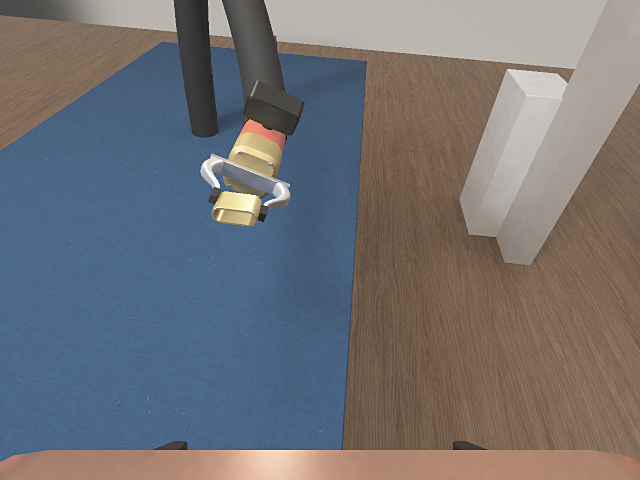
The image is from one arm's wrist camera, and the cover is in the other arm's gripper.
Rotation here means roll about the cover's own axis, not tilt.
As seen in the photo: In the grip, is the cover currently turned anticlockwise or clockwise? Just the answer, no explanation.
Anticlockwise
